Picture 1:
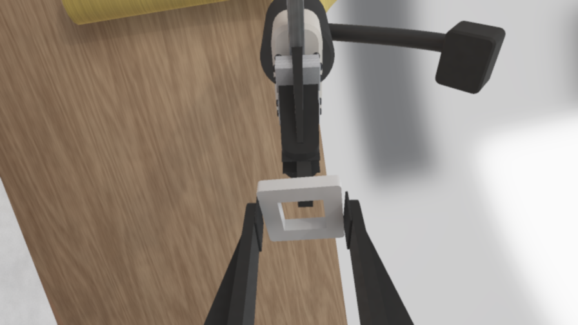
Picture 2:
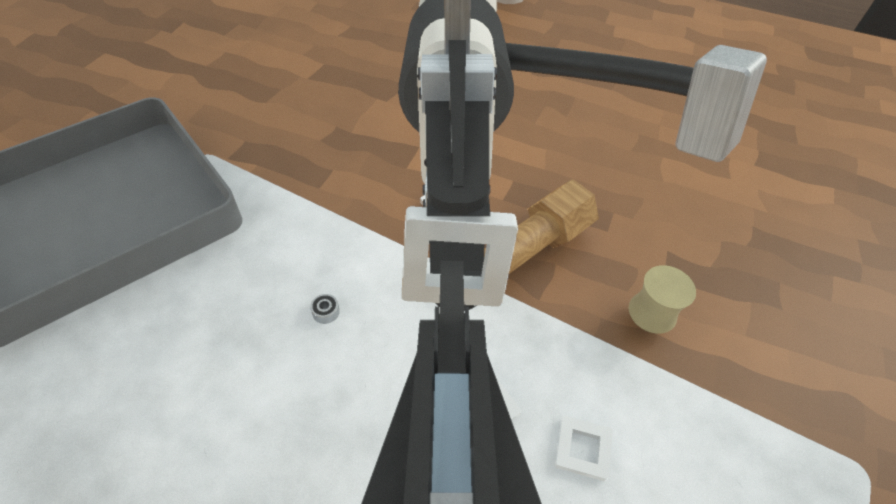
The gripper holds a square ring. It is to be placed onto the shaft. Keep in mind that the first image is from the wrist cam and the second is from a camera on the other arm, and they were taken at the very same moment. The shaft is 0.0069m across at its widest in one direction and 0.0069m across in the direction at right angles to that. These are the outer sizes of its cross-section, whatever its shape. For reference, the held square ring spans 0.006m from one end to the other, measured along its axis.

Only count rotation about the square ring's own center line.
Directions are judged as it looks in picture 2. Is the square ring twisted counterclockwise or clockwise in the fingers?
clockwise
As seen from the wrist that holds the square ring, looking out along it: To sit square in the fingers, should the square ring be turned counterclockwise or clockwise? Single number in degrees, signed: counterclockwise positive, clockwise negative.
-5
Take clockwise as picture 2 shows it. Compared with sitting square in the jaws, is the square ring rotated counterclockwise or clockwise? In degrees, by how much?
5° clockwise
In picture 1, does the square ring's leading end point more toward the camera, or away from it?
away
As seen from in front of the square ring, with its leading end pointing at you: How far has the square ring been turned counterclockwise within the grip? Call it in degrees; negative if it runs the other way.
-5
